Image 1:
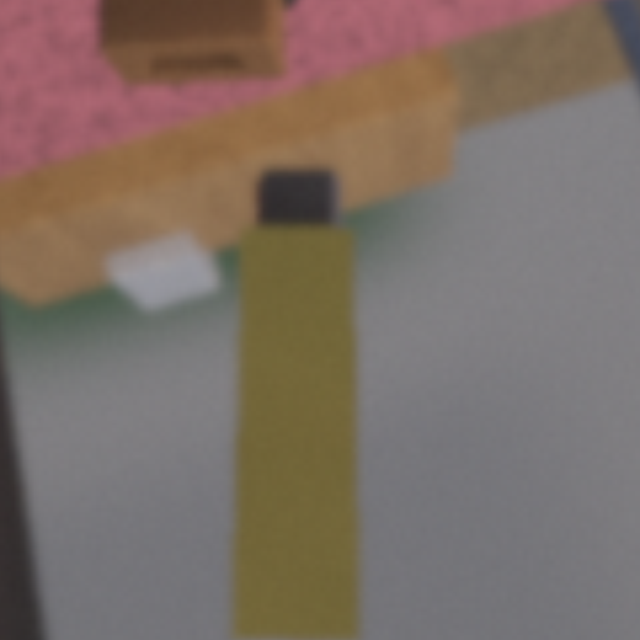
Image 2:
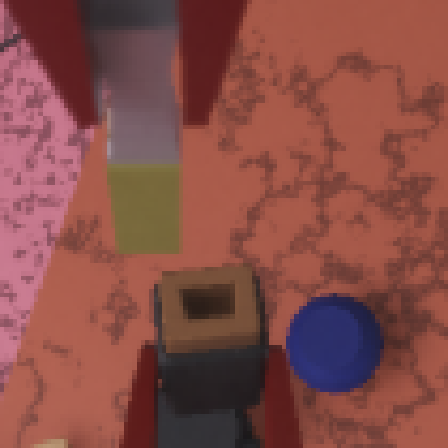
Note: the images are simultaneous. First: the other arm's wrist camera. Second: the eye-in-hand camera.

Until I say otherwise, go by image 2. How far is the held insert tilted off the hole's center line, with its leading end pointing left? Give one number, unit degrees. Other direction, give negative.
1
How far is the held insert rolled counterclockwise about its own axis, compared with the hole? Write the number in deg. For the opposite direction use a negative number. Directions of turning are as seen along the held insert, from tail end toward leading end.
-6
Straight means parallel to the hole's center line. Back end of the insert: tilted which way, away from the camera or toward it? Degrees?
Toward the camera, 2°
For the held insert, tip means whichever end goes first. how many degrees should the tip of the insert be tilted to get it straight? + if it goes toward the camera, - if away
+2°
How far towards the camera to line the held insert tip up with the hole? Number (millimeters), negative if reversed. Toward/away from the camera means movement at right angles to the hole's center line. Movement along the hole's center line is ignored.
7.4
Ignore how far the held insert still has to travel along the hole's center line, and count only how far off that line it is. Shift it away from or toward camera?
Toward
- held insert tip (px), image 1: x=298, y=173
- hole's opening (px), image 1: x=194, y=66
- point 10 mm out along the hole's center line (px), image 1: x=193, y=185
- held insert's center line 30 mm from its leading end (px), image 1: x=296, y=570
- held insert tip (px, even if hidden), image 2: x=151, y=239
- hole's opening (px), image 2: x=209, y=300
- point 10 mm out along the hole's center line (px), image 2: x=209, y=276
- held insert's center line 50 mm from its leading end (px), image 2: x=139, y=73
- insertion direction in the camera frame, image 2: [0.03, 0.56, 0.83]
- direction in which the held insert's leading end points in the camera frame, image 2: [0.01, 0.54, 0.84]
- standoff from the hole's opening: 7.6 mm
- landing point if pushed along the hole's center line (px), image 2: x=153, y=258
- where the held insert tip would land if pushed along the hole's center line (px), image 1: x=296, y=87
